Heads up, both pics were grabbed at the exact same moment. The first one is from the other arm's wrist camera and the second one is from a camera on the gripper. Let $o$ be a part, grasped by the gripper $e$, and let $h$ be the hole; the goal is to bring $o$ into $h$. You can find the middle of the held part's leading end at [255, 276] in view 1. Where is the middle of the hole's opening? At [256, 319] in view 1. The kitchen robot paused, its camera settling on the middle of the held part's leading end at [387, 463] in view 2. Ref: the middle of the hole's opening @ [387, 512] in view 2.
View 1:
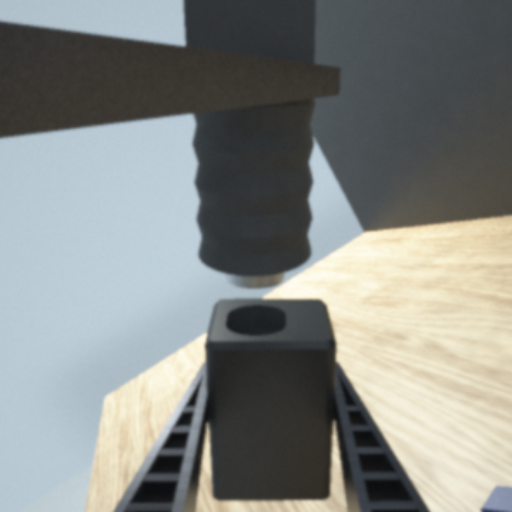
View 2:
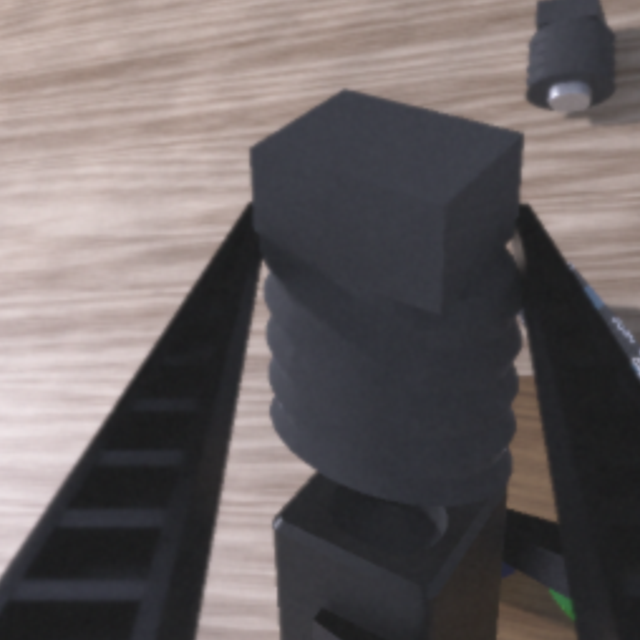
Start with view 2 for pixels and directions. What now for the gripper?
It's lined up and straight, so push it straight in.
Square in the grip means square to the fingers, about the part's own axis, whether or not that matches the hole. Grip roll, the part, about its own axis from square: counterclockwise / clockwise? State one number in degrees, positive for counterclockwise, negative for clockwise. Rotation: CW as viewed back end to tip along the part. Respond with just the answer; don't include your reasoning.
-31
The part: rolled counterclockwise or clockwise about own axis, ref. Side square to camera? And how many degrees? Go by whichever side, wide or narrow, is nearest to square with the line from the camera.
clockwise, 31°
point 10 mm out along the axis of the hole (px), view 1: [255, 282]
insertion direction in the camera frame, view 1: [0.00, 0.92, 0.39]
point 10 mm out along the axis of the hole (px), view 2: [387, 470]
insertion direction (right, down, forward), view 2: [-0.01, 0.89, 0.46]
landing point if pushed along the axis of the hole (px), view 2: [387, 512]
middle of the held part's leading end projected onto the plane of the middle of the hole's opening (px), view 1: [256, 319]
